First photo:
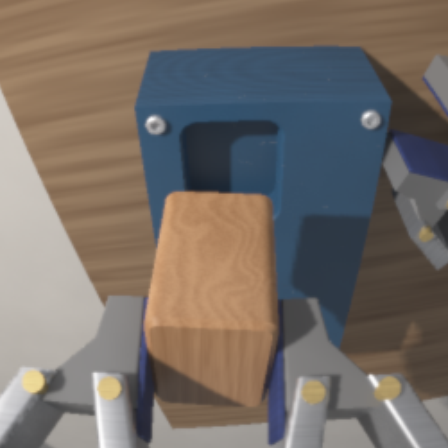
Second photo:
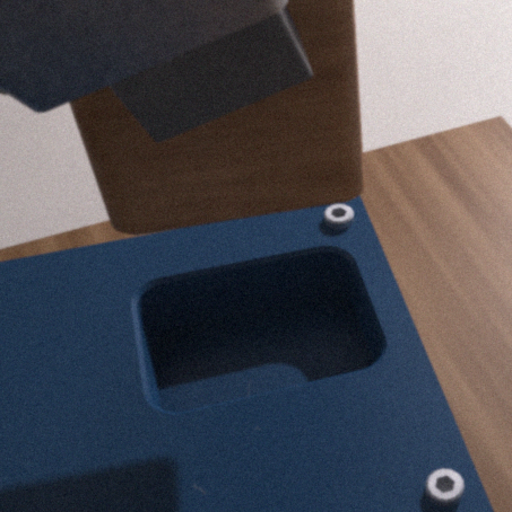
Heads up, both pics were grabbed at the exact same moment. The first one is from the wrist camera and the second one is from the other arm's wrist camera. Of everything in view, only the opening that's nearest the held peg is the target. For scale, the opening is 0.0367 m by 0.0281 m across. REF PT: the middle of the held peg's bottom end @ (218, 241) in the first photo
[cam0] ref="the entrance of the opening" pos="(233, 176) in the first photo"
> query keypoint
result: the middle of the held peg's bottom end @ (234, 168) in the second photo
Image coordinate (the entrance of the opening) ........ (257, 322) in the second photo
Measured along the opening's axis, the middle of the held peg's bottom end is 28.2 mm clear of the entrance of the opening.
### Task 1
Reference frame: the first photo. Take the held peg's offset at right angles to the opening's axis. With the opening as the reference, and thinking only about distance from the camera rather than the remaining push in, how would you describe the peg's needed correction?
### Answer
Further from the camera
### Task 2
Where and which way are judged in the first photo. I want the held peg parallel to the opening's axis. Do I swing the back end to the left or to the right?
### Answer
Right
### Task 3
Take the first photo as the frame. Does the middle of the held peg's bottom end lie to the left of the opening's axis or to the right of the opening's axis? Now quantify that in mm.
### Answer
4.2 mm left
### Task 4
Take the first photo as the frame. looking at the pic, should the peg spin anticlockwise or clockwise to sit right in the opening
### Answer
anticlockwise
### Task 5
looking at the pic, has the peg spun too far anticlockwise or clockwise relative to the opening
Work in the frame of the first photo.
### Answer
clockwise
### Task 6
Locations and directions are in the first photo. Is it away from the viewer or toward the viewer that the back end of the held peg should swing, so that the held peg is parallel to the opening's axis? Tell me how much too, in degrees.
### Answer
0°
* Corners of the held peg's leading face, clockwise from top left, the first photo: (171, 191), (268, 195), (258, 282), (176, 279)
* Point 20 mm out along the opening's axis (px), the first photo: (234, 222)
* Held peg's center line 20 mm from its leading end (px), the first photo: (214, 303)
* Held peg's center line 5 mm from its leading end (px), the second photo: (228, 138)
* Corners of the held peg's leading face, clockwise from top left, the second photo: (117, 139), (328, 110), (359, 200), (122, 237)
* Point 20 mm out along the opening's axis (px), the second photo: (240, 231)
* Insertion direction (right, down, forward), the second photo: [-0.05, 0.65, 0.76]
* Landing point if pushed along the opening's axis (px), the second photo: (259, 302)
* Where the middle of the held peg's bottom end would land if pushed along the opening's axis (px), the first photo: (218, 173)
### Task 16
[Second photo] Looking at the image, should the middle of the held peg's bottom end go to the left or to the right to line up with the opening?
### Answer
Left
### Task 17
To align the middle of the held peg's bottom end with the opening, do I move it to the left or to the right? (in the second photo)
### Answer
Left
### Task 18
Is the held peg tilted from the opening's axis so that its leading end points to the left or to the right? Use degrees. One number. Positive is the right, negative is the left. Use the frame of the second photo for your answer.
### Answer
+1
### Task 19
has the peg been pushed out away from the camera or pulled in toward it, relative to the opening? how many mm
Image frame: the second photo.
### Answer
pushed out away from the camera, 4.2 mm
